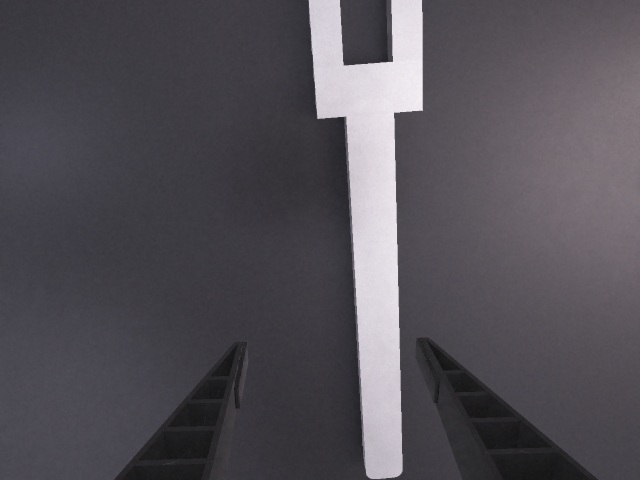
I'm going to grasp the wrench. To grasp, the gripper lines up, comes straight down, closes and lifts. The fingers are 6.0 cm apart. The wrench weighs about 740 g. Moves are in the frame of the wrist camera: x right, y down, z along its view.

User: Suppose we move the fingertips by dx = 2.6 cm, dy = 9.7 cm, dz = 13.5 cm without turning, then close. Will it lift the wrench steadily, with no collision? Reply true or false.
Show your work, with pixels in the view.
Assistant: Open fingertips: (320, 458) and (415, 455)
Their height above the table: 0.5 cm
Way in: clear.
The fingers overlap it by 0.9 cm from their tips.
Width at the pads: 2.2 cm
Once gripped, the pads press on it head-on.
Weight: about 740 g
Center of mass: (373, 250), 14.0 cm horizontally from the middle of where it's gripped
That's more twist than the pads can resist.
Answer: false

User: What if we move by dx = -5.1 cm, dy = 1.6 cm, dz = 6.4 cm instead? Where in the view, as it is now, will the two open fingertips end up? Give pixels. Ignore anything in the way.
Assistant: (162, 354) and (286, 351)

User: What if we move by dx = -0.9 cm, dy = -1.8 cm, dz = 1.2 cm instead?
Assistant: (228, 296) and (386, 293)

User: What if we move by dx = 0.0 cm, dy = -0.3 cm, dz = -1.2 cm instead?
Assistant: (242, 351) and (422, 347)

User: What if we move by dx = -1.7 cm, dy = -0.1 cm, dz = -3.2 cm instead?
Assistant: (171, 372) and (377, 367)

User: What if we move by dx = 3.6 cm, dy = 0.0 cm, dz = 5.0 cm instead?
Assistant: (343, 326) and (473, 323)

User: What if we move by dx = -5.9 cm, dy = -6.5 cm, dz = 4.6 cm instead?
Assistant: (130, 182) and (264, 180)

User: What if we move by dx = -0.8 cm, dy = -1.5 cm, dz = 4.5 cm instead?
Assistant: (244, 294) and (378, 291)

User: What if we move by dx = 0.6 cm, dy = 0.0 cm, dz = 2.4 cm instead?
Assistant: (272, 338) and (419, 334)
